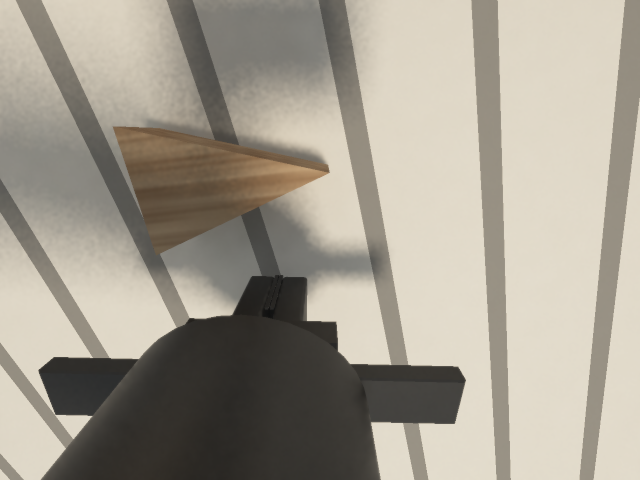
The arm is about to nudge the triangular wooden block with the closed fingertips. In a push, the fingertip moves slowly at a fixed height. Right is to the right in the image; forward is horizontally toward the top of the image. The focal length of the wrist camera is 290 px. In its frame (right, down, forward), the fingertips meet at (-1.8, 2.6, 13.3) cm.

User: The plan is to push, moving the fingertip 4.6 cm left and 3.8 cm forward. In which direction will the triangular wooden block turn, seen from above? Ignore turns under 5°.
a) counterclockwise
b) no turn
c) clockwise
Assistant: c

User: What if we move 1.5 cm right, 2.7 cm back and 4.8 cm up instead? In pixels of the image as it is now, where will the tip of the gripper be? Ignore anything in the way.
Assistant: (309, 443)

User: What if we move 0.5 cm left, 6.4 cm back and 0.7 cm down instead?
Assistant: (277, 391)
